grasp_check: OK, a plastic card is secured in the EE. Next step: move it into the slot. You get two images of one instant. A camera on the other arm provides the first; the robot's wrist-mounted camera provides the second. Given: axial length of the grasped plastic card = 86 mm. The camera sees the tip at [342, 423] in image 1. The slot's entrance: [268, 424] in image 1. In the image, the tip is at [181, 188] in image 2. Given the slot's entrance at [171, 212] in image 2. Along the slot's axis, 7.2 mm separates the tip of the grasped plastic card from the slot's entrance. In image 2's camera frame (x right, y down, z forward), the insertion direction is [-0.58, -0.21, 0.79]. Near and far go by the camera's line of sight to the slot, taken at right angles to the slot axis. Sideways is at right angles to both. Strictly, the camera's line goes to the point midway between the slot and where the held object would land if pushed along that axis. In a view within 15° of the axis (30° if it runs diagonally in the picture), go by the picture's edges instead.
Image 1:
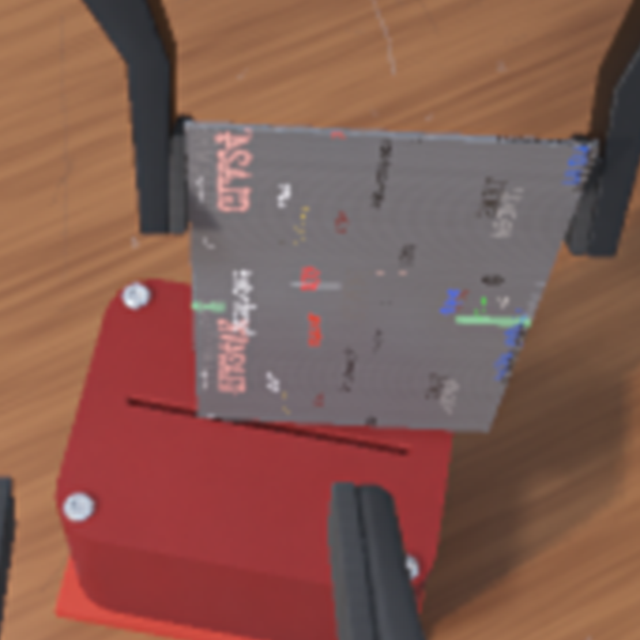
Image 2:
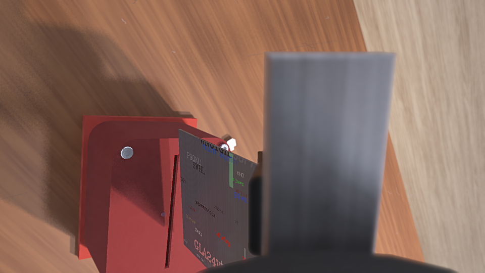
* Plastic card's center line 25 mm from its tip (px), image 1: [353, 358]
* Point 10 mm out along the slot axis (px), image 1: [269, 401]
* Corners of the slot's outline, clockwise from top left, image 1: [135, 397], [403, 446], [402, 452], [134, 403]
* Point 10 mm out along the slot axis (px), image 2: [180, 221]
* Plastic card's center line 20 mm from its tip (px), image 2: [204, 205]
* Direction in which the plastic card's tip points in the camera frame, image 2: [-0.58, -0.21, 0.79]
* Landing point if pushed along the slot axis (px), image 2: [174, 183]
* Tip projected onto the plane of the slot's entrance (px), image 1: [340, 439]
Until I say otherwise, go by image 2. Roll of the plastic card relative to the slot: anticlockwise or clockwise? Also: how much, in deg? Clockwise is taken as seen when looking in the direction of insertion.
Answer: Anticlockwise, 8.2°
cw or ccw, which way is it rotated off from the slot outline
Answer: ccw
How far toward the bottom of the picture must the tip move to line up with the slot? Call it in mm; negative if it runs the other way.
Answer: 10.8
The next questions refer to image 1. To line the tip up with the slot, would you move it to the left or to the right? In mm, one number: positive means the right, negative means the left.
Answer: -13.9
